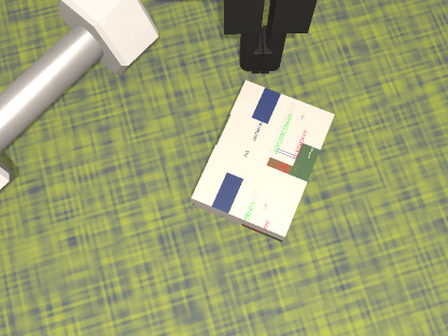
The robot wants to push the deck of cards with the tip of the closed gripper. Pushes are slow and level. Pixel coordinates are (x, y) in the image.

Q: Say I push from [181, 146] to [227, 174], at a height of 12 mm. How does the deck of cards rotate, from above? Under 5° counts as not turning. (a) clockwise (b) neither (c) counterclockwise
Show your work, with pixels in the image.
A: In the image, it goes mostly right.
The center of mass is at [263, 160].
The push's line passes below the center of mass.
Pushing right, below the center of mass, turns it counterclockwise.
Answer: c
